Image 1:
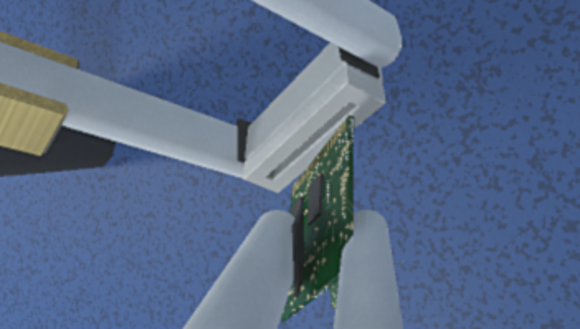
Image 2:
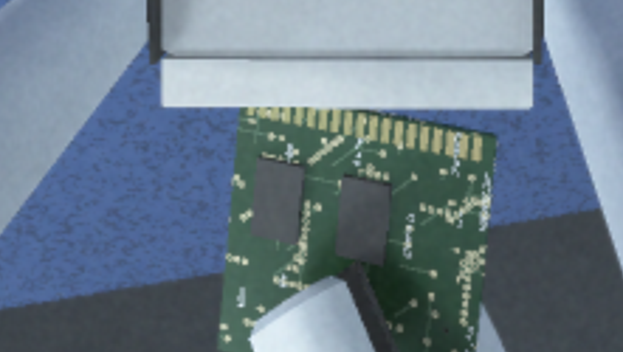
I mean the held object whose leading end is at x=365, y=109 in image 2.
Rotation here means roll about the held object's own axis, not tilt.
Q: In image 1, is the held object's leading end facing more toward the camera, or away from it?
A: away
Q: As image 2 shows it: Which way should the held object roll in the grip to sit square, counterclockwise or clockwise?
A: clockwise
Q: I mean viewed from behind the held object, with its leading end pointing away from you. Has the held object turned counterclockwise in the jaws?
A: no
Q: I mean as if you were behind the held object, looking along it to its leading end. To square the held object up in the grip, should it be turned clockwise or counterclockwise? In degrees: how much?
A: 28 degrees counterclockwise
